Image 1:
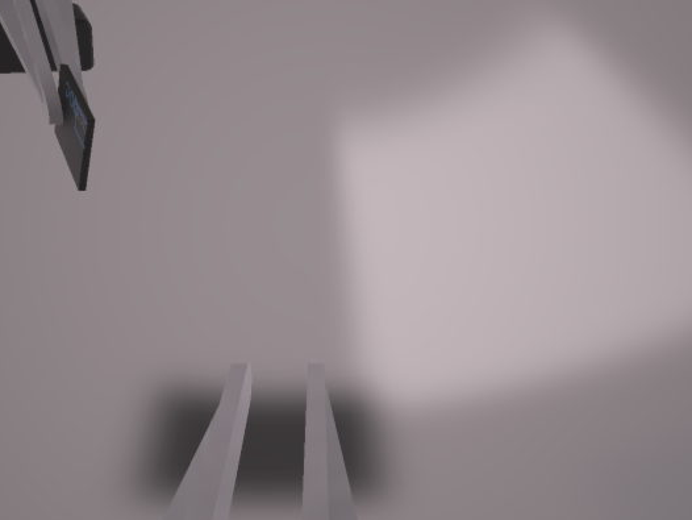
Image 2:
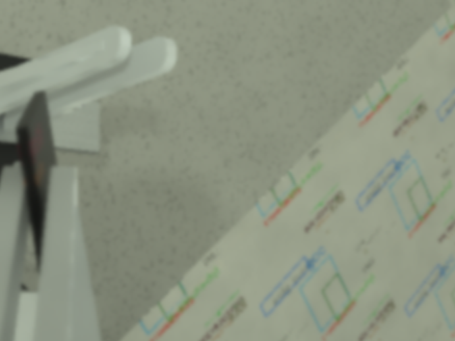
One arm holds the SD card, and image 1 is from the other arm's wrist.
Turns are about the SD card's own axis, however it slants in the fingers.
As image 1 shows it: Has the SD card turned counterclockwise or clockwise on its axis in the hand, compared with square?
Clockwise
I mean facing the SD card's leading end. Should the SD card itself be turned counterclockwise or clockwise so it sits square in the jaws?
Counterclockwise
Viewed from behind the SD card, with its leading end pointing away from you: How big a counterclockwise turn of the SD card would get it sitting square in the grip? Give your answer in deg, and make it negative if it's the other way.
-9
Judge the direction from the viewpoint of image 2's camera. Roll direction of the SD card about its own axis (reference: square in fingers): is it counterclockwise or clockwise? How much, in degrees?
Counterclockwise, 9 deg
